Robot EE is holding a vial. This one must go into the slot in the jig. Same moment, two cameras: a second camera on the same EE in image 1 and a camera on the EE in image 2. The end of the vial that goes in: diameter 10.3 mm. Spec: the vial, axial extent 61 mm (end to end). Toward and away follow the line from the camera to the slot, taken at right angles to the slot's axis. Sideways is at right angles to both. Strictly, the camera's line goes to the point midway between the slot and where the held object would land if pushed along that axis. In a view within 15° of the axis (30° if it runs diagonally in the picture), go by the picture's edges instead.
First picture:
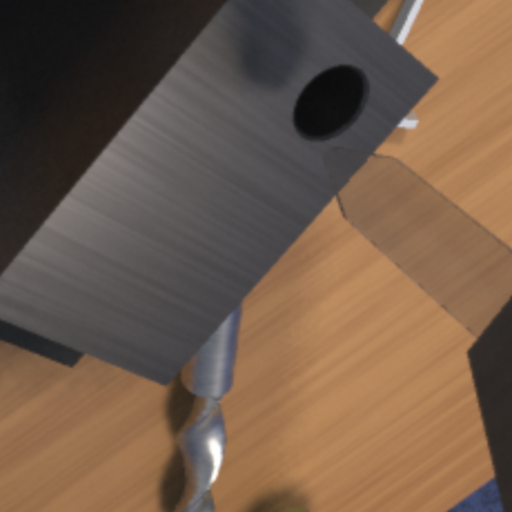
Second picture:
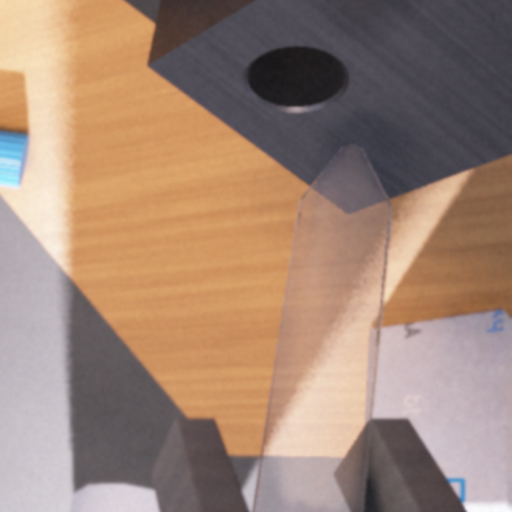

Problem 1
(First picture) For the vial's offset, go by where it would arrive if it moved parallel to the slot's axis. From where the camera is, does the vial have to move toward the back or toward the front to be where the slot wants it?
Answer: back
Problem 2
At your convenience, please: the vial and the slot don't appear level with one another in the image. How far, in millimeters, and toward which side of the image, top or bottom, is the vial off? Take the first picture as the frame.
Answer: Toward the bottom, 5.3 mm
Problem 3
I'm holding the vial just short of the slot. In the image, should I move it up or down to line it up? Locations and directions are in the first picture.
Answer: up
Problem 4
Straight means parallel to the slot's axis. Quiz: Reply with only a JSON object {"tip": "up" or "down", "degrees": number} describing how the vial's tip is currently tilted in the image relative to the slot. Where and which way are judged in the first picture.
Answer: {"tip": "down", "degrees": 2}
